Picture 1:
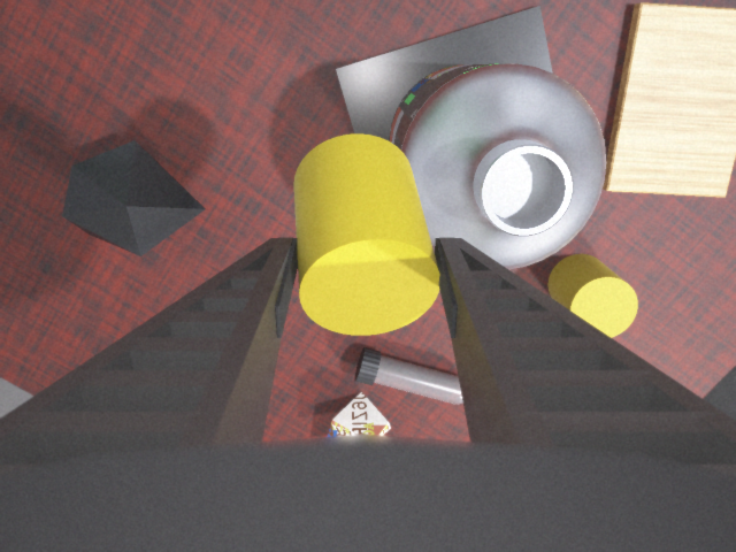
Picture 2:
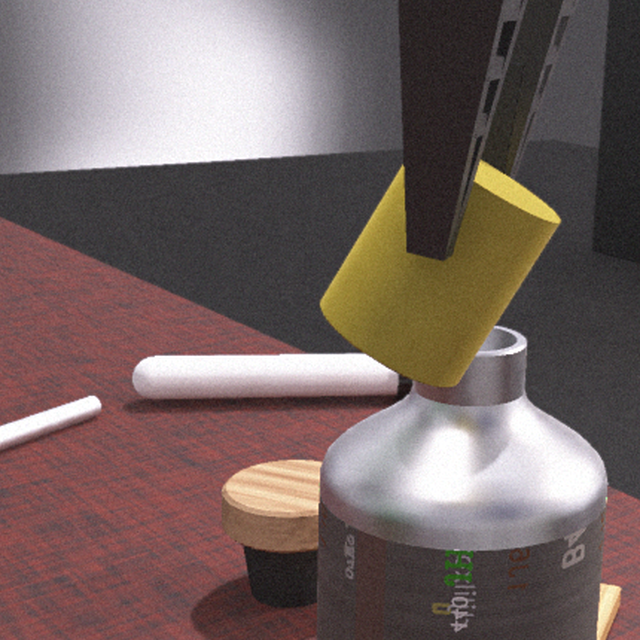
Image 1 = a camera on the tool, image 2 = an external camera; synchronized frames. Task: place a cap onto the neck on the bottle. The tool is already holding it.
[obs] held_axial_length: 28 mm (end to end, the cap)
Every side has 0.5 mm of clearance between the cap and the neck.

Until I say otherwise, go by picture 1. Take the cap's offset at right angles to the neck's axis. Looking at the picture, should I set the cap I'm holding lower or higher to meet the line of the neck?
lower

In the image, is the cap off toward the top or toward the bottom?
Top

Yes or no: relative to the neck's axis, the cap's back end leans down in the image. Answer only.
yes

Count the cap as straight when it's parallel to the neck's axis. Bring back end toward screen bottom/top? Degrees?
Toward screen top, 28°

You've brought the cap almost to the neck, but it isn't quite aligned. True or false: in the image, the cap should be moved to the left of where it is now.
False

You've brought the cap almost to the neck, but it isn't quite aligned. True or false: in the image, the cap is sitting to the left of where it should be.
True
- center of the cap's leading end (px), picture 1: (353, 183)
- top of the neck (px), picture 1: (527, 191)
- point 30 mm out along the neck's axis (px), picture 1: (572, 226)
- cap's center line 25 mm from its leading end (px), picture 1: (368, 276)
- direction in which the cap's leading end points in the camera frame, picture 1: [-0.11, -0.72, 0.68]
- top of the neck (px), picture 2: (471, 337)
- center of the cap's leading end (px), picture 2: (389, 342)
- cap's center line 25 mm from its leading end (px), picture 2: (478, 198)
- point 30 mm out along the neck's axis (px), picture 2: (479, 168)
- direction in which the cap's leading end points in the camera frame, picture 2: [-0.53, 0.83, 0.17]
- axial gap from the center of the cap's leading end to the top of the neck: 9 mm
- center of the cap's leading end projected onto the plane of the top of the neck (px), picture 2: (387, 400)
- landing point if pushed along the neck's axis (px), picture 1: (354, 176)

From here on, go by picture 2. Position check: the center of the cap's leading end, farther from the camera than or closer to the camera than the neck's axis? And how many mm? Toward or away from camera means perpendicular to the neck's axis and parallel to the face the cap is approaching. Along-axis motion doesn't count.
closer, 34 mm

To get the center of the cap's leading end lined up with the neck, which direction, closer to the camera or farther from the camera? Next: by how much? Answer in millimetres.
farther, 34 mm
